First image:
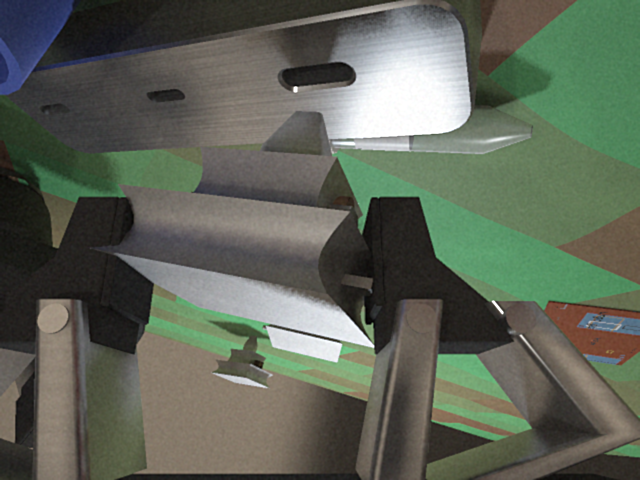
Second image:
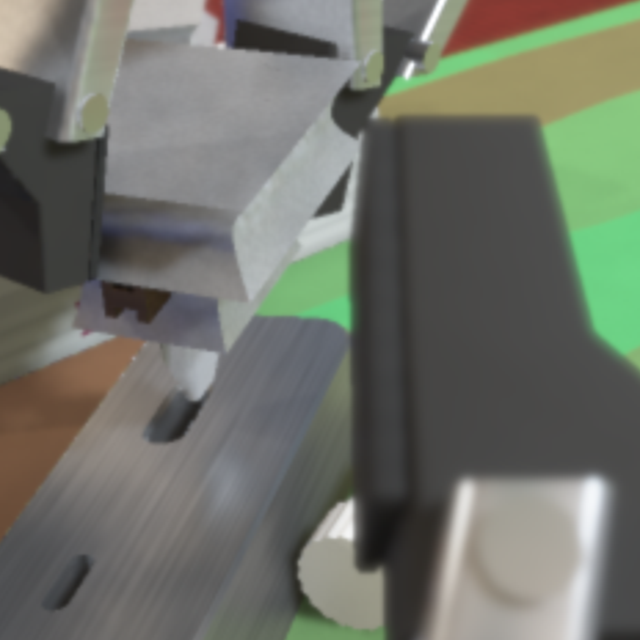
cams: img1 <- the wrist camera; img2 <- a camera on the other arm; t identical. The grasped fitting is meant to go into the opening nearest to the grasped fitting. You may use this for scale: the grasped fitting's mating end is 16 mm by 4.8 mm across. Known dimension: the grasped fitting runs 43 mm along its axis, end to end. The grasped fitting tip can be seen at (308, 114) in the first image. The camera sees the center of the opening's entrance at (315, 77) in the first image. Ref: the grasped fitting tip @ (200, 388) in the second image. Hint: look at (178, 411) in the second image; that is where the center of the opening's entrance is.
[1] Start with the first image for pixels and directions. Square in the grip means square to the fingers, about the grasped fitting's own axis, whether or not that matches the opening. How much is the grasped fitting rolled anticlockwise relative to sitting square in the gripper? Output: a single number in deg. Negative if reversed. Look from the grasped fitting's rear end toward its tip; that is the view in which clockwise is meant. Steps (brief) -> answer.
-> Across its tip, its midline runs from (294, 113) to (322, 114)
Square in the fingers, that would run from (293, 110) to (323, 117)
So it's rolled about 17° anticlockwise
So: 17
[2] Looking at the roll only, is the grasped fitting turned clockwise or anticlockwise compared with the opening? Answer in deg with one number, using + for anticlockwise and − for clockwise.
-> -5
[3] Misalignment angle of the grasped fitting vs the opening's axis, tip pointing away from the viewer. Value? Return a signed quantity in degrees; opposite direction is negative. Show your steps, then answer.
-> Tip at (308, 114)
30 mm back along its center line: (266, 239)
If it were straight, that would be at (270, 234)
The difference has a component of 6.8 px away from the viewer
At about 2.13 px/mm, that's 6.8 / 2.13 = 3.2 mm
Its rear end leans asin(3.2 / 30) = 6° that way, so its tip points toward the viewer
So: -6
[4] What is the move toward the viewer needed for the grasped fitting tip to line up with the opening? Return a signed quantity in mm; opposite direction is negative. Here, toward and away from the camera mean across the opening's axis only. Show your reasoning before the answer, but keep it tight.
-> The first image: tip at (308, 114), opening at (315, 77)
The second image: tip at (200, 388), opening at (178, 411)
Let g be the gap along the axis, d the offset away from the first image's camera, and s the offset to the right in the first image
s ≈ 0.9 mm
In the first image it looks 7.6 mm out along the axis: 0.72 g + 0.7 d = 7.6
In the second image it looks 2.7 mm out along the axis: 0.87 g - 0.42 d + 0.26 s = 2.7
Solving: g = 5.4 mm, d = 5.3 mm
So: 5.3
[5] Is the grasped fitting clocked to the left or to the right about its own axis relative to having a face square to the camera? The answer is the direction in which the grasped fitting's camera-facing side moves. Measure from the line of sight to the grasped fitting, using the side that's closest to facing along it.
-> Left
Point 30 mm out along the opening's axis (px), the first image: (278, 195)
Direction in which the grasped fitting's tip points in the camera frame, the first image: [0.27, -0.90, 0.33]
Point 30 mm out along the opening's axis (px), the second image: (148, 224)
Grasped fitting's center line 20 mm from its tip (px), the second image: (188, 267)
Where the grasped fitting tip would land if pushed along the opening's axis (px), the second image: (205, 421)
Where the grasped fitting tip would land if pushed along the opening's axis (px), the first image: (314, 95)
